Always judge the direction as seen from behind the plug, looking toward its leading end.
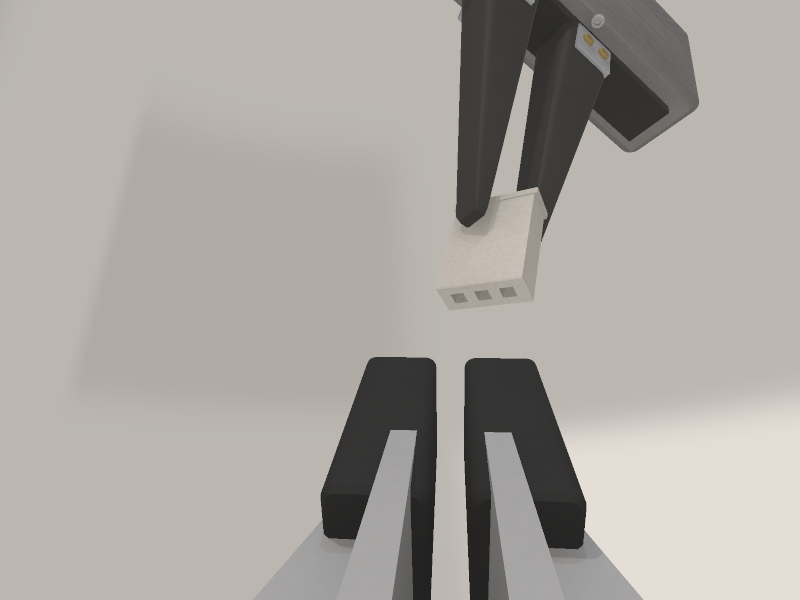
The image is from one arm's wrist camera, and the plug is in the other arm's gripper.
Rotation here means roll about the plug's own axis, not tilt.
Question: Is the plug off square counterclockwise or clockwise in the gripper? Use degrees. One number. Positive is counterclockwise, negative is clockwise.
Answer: 28.4
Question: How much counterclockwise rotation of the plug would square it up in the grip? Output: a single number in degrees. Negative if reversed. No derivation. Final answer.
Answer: -28.4
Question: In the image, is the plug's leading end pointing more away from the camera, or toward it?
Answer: toward
